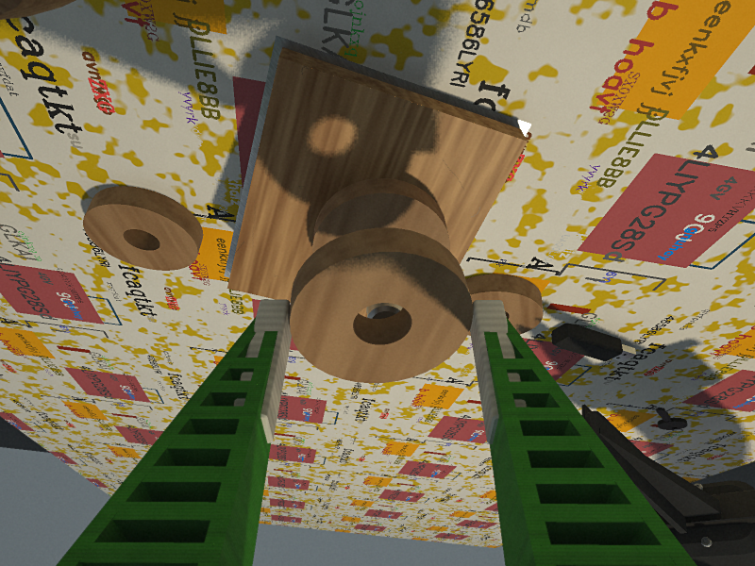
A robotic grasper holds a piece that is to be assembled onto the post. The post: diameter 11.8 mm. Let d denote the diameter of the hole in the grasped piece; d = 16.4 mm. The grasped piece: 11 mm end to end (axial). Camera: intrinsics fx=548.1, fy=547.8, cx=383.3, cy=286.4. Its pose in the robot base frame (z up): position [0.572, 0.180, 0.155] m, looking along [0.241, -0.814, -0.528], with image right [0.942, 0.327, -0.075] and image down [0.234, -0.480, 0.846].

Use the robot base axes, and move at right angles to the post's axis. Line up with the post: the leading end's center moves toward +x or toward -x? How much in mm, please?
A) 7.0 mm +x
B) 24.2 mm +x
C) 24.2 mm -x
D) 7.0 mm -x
A
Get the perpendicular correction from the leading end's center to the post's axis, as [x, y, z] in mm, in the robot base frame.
[7.0, -12.7, 4.4]
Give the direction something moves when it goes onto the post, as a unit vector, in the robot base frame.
[0.00, -0.33, -0.94]
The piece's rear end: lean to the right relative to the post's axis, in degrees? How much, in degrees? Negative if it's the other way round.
3
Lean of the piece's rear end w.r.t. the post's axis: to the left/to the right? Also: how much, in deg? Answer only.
right, 3°
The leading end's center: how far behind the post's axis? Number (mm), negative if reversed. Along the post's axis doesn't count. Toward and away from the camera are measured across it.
-15.1
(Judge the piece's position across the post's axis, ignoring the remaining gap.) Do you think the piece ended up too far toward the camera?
Yes
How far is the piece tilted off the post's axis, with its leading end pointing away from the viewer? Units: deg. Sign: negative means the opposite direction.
-1
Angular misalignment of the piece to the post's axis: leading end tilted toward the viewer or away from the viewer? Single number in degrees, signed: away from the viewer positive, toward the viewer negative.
-1
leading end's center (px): [379, 298]
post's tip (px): [385, 322]
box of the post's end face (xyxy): [371, 311, 400, 332]
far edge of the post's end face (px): [386, 332]
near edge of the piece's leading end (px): [375, 227]
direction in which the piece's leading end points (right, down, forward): [-0.09, -0.66, 0.75]
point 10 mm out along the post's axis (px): [386, 344]
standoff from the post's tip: 5.9 mm
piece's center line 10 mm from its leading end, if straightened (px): [380, 322]
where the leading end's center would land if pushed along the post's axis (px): [378, 285]
